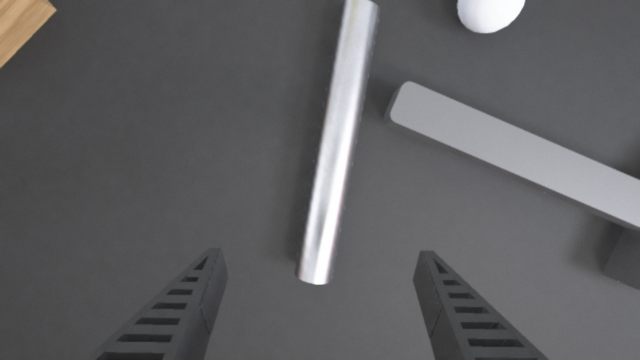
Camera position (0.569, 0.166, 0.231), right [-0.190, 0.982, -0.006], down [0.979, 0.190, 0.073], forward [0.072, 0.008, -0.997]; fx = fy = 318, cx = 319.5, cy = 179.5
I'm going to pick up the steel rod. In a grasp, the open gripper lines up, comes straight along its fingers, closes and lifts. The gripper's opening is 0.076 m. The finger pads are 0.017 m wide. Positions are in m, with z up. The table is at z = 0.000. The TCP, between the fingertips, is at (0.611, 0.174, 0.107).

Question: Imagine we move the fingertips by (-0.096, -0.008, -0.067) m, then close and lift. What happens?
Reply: The fingers miss it, and close on air.

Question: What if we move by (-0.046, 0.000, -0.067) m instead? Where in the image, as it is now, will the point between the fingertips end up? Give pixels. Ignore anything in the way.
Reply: (335, 153)

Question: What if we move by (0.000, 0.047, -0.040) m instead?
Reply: (407, 255)

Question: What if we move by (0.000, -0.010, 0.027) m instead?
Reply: (288, 286)
